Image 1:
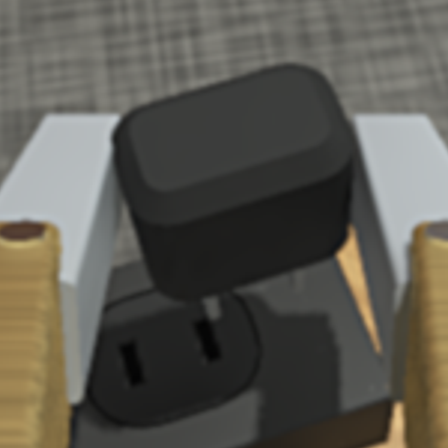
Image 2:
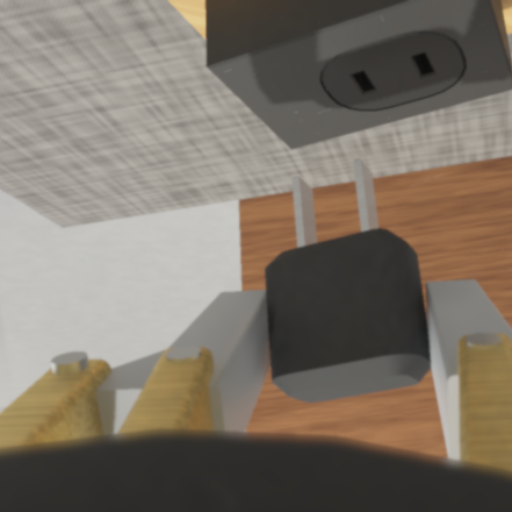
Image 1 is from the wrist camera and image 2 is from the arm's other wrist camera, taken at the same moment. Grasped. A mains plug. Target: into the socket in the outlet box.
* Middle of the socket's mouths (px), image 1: (169, 350)
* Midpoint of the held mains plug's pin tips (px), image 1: (251, 287)
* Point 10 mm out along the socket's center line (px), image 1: (162, 324)
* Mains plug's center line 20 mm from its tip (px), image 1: (242, 221)
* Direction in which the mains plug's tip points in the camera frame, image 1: [0.07, 0.52, 0.85]
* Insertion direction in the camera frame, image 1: [0.05, 0.54, 0.84]
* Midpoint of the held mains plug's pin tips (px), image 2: (331, 173)
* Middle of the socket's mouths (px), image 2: (393, 74)
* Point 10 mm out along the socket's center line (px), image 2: (398, 118)
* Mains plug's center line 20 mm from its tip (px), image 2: (341, 270)
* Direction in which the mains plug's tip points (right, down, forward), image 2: [-0.10, -0.94, 0.34]
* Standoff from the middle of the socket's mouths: 20 mm
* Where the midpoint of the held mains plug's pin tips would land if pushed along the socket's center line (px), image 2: (324, 84)
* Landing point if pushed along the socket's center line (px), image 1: (256, 343)

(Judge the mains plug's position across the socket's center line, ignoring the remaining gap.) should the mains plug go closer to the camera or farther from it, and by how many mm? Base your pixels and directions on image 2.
closer to the camera, 1 mm

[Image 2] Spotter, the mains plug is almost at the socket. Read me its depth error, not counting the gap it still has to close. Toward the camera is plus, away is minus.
-1 mm

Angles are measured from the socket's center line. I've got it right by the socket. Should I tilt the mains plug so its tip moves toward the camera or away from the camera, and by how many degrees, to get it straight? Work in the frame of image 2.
Tip toward the camera, 2°

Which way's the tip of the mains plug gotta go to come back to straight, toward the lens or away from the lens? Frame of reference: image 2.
Toward

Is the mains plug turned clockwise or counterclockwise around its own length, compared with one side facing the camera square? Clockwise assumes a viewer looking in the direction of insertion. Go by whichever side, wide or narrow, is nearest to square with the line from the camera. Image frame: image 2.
Counterclockwise

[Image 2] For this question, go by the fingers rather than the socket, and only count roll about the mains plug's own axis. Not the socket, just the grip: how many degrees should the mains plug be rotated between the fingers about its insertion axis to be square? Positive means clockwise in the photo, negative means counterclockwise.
17°

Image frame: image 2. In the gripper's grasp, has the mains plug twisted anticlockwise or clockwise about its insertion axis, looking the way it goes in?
Anticlockwise

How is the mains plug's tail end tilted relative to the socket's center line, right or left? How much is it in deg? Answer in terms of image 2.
1° right

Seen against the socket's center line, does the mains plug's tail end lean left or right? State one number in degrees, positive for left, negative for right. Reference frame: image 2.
-1
